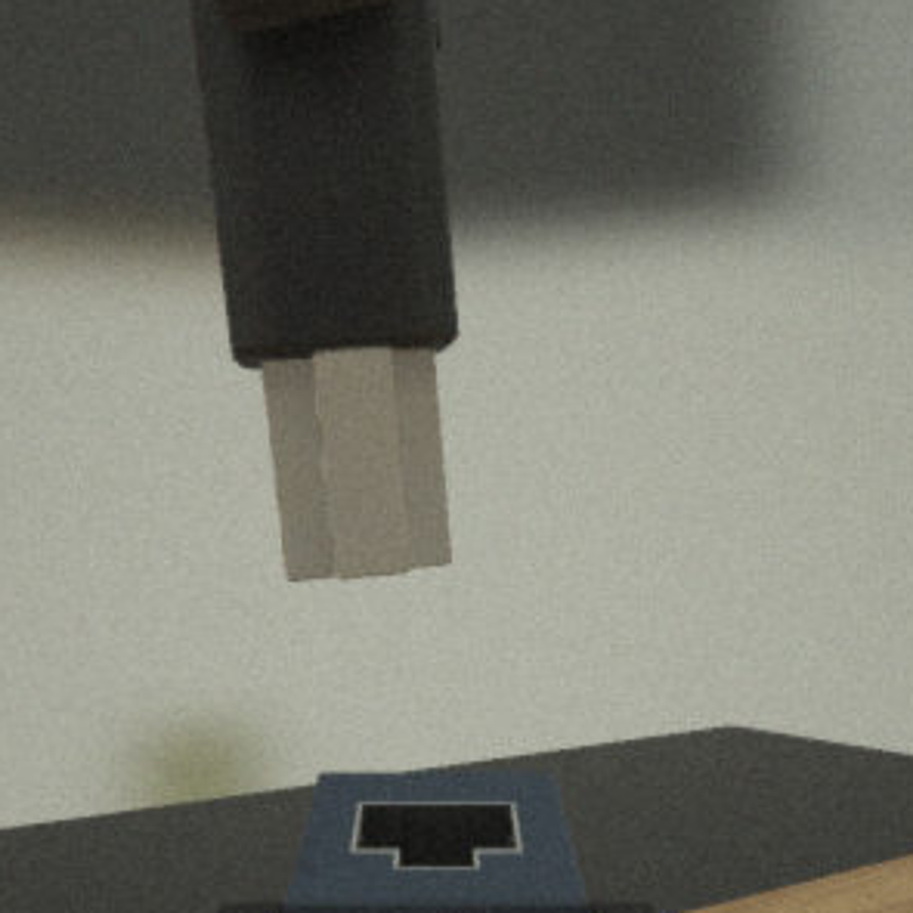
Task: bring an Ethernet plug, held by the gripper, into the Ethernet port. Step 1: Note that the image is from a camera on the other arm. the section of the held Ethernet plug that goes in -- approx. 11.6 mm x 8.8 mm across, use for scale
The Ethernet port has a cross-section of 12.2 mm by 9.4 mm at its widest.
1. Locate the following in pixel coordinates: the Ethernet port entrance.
(436, 827)
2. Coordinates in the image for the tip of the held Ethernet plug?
(365, 569)
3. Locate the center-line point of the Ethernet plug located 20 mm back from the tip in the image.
(337, 282)
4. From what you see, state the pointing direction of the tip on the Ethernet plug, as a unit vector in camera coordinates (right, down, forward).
[0.09, 0.98, 0.19]
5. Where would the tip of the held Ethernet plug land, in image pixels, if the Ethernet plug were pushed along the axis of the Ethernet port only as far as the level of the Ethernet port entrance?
(371, 820)
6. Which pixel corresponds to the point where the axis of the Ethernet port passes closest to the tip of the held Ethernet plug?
(436, 572)
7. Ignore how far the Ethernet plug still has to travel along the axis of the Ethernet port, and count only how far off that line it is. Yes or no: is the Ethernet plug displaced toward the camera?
No
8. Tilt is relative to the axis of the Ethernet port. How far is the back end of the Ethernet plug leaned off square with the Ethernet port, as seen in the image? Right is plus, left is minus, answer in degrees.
-5°
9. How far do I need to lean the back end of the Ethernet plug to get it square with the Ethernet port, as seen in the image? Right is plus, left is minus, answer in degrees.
5°
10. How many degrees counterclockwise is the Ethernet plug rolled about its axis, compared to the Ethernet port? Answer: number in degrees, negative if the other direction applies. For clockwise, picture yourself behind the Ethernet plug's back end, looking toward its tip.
11
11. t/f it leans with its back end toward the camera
false
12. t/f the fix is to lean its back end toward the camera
true
